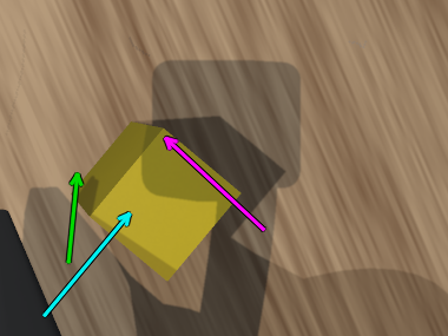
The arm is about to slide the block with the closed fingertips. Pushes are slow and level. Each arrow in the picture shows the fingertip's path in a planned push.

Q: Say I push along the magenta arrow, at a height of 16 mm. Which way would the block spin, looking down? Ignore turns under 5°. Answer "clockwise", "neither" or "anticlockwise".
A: anticlockwise
